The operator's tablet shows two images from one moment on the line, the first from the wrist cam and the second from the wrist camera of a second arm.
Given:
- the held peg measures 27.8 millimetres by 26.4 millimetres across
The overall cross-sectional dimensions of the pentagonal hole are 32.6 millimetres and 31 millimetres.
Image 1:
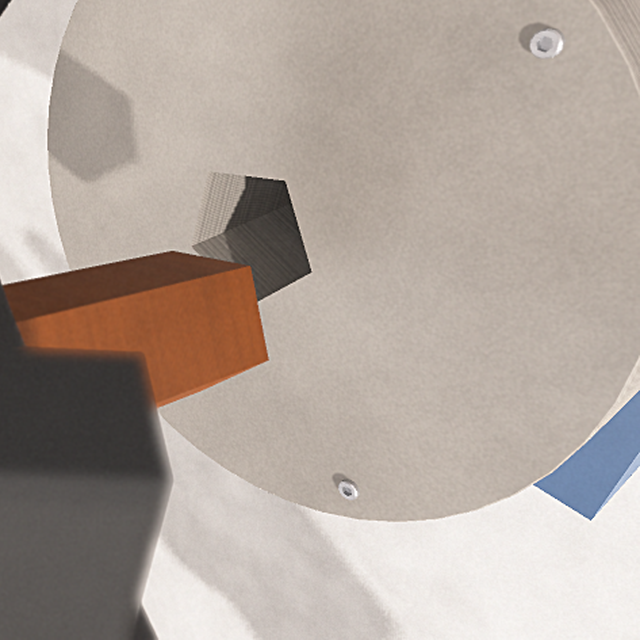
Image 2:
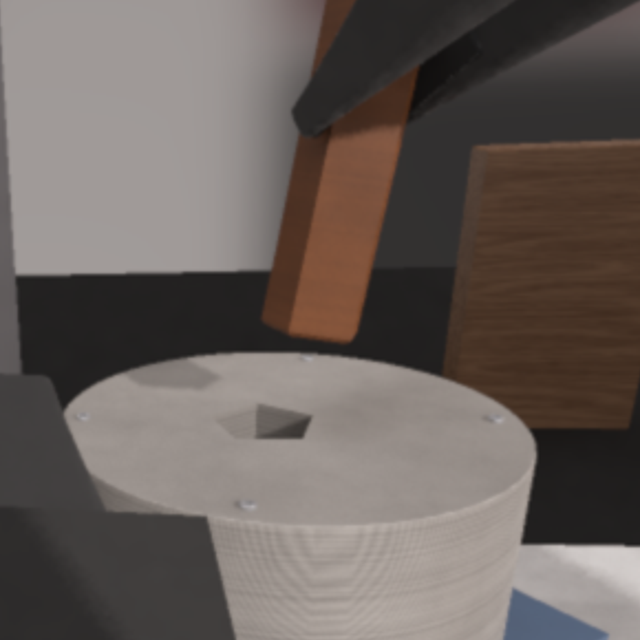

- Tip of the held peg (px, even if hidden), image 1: (209, 317)
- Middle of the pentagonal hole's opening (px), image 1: (246, 236)
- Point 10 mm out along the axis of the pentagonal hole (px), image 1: (218, 248)
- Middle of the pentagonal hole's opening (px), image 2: (263, 421)
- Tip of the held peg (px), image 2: (310, 332)
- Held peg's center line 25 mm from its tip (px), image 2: (329, 245)
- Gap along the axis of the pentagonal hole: 33 mm
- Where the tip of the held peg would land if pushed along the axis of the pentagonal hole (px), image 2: (303, 437)
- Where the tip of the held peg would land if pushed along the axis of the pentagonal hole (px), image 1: (310, 266)

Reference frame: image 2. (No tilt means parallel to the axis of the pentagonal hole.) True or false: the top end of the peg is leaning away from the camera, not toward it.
True

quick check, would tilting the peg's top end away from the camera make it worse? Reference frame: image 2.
yes

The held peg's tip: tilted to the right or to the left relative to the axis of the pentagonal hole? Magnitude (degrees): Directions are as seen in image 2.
8 degrees left

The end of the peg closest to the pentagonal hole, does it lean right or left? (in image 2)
It leans left.

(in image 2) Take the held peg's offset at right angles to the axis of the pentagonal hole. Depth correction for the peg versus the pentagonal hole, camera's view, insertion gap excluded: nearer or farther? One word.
farther

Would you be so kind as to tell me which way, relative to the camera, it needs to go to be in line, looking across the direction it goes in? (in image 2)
Away from the camera
